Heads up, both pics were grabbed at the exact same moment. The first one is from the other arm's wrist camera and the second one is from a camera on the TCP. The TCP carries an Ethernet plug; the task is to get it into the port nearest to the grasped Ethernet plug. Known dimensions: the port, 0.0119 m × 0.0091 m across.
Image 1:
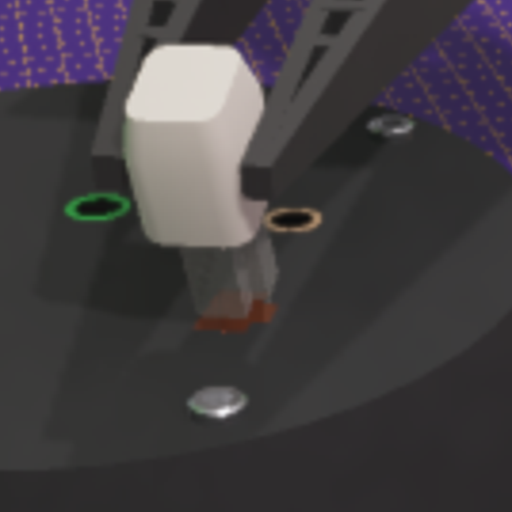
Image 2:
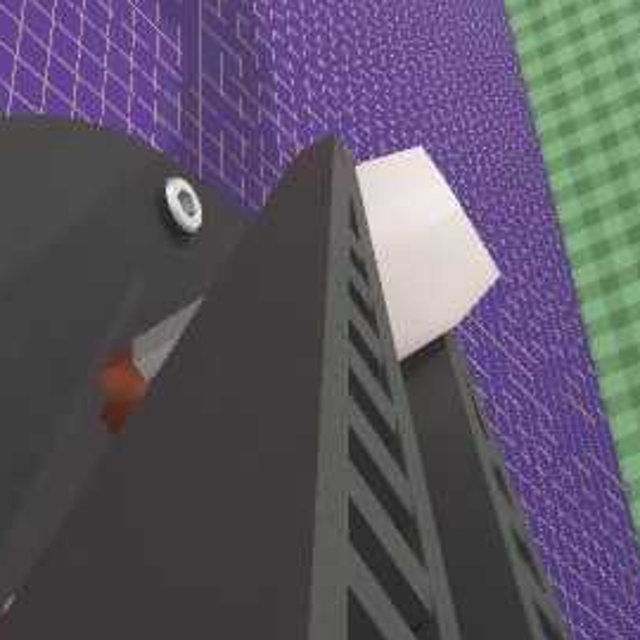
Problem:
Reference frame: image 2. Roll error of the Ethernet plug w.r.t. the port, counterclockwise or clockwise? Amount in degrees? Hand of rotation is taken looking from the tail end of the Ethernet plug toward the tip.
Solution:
0.0°
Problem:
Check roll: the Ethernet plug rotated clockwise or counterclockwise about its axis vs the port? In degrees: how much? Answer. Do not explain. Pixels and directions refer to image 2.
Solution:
0.0°
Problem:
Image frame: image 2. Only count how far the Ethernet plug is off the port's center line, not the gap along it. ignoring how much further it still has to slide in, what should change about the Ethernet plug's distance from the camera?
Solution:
make it farther
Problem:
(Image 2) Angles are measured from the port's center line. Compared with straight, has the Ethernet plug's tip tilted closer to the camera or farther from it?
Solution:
Closer to the camera.
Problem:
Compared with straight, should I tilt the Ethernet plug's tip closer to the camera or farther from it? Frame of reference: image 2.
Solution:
Farther from the camera.
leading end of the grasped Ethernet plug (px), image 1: (233, 286)
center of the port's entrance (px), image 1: (232, 310)
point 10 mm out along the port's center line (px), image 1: (227, 240)
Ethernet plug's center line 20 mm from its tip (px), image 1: (205, 172)
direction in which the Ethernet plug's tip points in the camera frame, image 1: [0.17, 0.78, 0.61]
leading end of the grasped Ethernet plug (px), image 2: (160, 396)
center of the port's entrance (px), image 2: (136, 405)
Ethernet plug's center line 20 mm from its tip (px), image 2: (334, 287)
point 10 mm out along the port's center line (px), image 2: (220, 368)
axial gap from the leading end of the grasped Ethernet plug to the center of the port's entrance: 3 mm
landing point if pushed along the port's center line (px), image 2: (134, 408)
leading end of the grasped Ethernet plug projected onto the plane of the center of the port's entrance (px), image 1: (234, 308)
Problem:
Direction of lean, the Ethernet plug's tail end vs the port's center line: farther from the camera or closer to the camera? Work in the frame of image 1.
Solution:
closer
